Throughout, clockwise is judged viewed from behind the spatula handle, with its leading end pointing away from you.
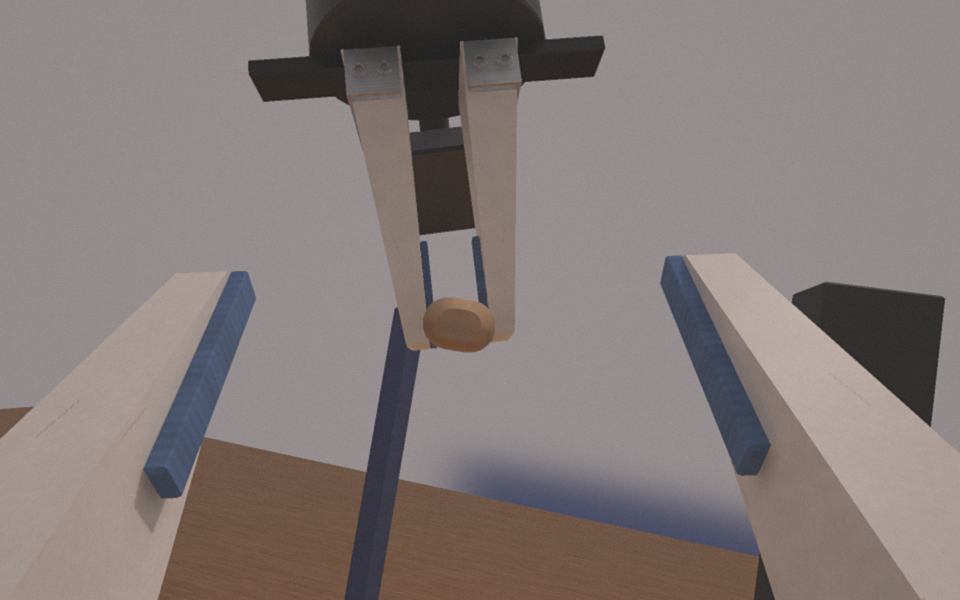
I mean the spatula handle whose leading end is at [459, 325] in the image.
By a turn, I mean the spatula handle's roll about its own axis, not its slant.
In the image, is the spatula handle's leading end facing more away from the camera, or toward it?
toward
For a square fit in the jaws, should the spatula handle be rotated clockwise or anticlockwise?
clockwise
